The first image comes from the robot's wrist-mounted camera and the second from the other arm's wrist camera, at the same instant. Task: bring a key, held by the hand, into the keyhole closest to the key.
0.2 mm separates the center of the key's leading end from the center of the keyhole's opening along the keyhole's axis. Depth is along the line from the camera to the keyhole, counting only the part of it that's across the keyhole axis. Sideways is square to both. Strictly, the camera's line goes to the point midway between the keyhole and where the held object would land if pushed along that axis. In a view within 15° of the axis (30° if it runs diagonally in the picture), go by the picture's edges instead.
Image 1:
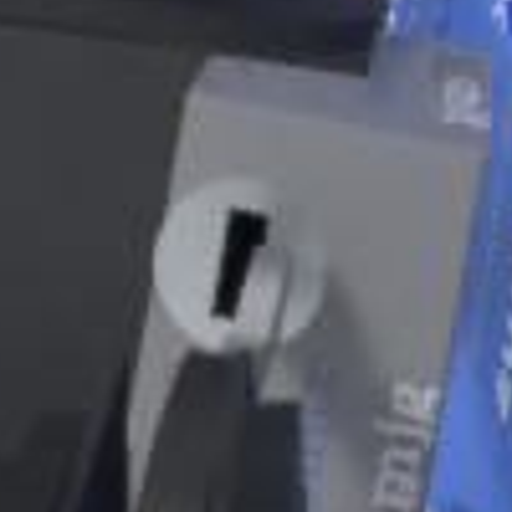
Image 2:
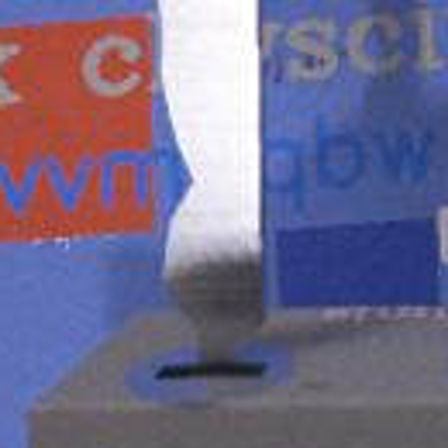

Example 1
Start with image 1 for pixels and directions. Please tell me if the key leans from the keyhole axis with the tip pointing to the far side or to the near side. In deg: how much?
1° to the near side
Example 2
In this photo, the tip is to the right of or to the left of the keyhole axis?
right
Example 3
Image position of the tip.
(276, 268)
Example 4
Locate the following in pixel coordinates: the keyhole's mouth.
(240, 265)
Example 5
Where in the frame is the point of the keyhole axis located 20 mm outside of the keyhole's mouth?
(196, 371)
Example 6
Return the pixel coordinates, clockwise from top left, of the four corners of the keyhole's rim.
(229, 206), (270, 214), (250, 324), (210, 316)
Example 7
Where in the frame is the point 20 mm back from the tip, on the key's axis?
(238, 379)
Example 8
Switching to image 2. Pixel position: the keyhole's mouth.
(212, 371)
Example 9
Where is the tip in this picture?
(217, 357)
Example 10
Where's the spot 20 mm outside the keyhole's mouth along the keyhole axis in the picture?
(204, 138)
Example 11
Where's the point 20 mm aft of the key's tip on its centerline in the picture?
(212, 131)
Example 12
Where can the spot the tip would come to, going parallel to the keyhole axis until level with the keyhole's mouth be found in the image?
(217, 359)
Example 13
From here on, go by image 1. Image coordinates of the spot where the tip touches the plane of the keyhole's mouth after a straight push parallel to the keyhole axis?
(277, 268)
